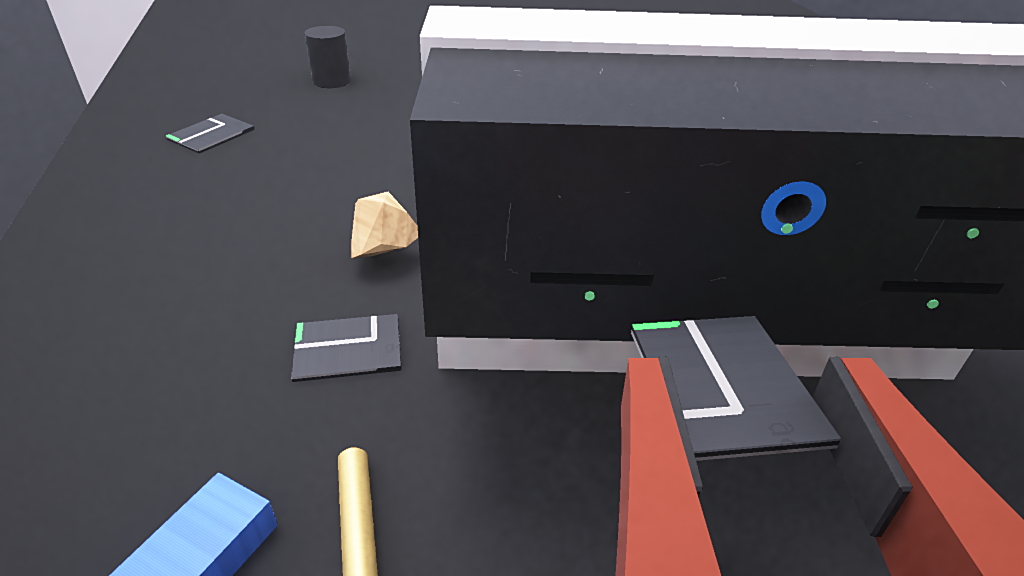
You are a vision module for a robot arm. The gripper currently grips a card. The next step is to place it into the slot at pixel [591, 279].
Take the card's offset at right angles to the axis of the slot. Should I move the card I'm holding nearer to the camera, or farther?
I should move it nearer.

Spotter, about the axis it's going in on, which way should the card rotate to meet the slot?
Clockwise

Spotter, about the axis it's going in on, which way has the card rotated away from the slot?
Counterclockwise

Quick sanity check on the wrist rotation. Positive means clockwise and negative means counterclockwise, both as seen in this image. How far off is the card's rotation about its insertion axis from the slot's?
-2°

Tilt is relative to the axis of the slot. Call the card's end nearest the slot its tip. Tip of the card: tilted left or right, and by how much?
Left by 7°

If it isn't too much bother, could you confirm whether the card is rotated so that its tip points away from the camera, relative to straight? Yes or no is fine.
Yes

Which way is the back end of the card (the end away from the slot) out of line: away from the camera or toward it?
Toward it

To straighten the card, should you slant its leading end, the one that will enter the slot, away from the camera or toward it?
toward

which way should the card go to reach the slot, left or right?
left

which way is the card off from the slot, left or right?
right
